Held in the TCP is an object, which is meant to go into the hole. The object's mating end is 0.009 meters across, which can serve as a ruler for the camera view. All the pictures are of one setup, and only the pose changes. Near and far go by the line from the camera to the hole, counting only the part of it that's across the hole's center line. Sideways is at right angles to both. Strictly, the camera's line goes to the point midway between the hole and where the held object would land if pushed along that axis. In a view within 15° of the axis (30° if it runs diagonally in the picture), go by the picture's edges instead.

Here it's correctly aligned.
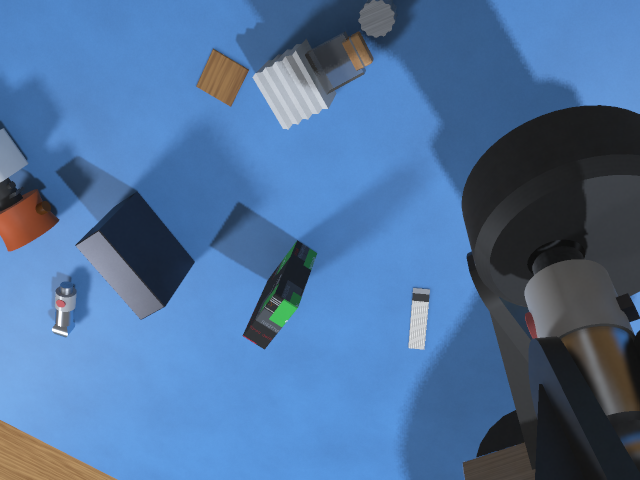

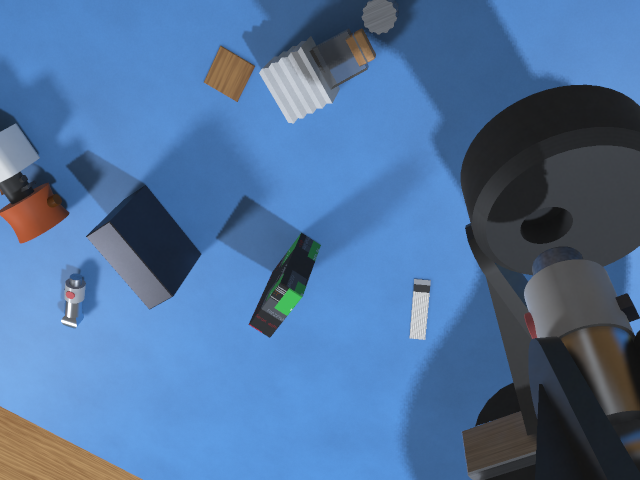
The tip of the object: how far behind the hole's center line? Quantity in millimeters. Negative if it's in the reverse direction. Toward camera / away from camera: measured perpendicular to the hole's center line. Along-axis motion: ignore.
-4.6
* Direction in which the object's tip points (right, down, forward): [-0.03, -0.71, 0.70]

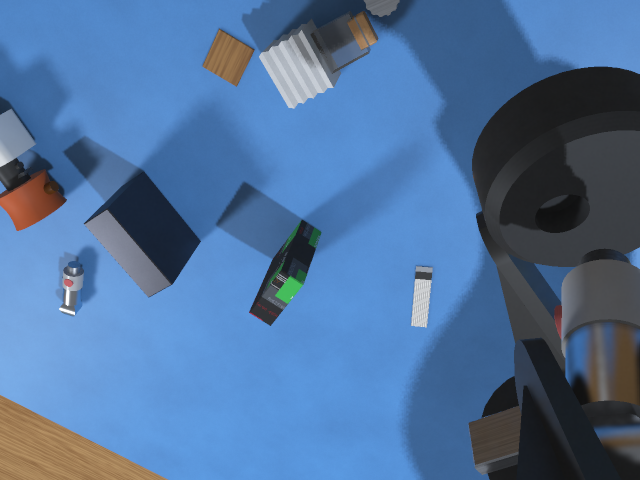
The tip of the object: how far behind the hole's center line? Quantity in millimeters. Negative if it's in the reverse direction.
3.4
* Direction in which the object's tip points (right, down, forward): [0.26, -0.67, 0.70]

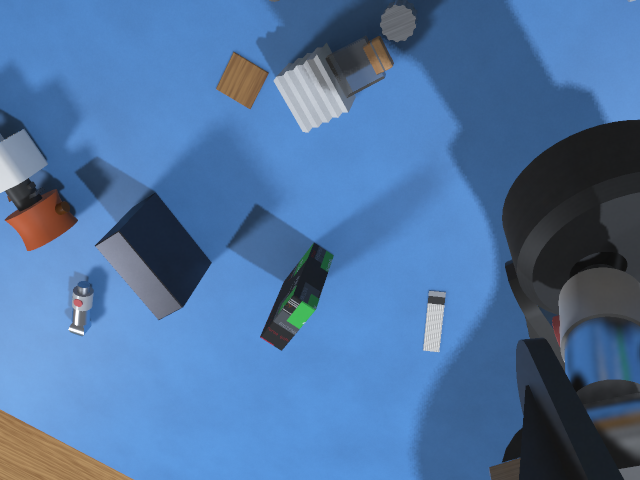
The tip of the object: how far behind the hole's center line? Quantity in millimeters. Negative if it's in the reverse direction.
1.4
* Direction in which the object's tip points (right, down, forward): [0.27, -0.50, 0.82]

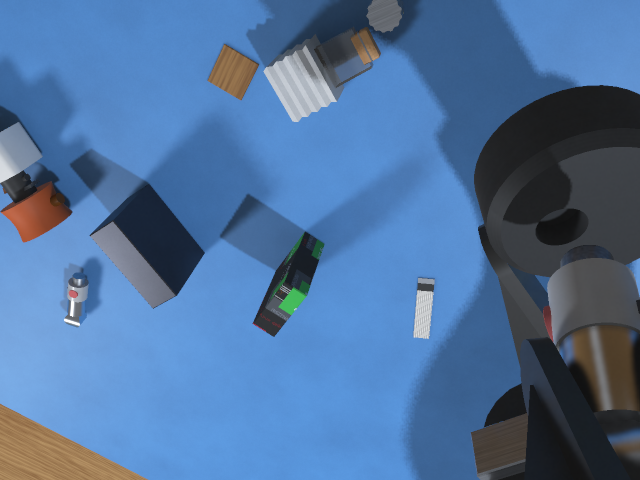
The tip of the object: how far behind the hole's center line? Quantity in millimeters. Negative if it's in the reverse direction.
-3.6
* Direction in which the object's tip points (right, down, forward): [0.14, -0.72, 0.68]

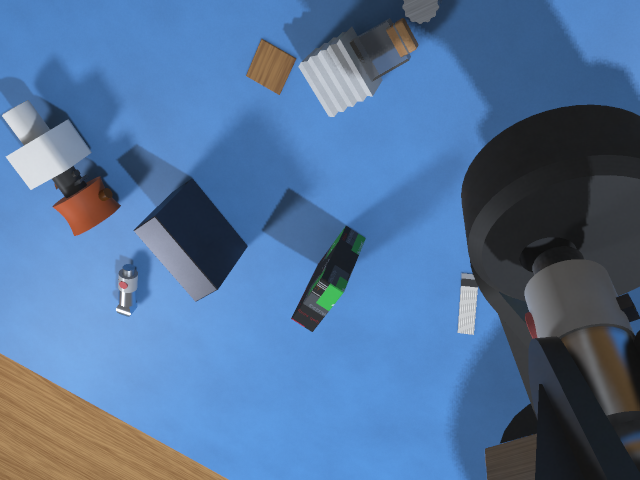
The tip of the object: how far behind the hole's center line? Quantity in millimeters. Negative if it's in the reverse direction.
-1.3
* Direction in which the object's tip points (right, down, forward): [-0.02, -0.71, 0.70]

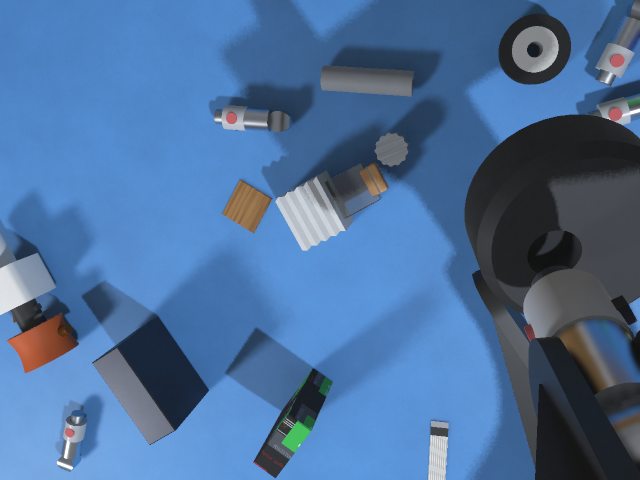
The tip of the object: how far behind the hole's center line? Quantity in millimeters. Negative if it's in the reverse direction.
2.0
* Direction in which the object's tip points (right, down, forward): [0.01, -0.50, 0.87]

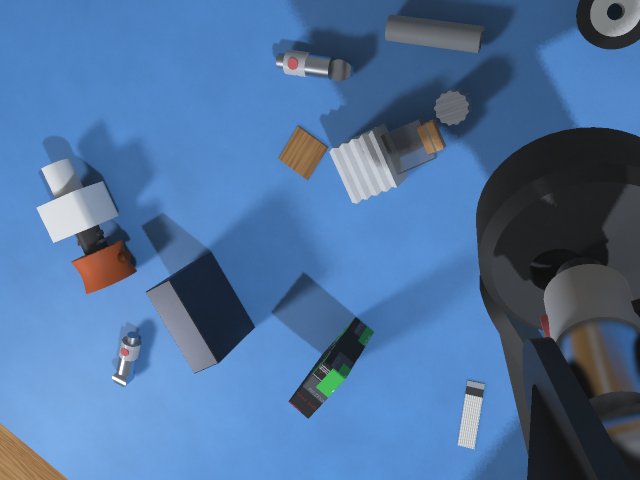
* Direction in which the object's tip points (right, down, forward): [0.15, -0.58, 0.80]
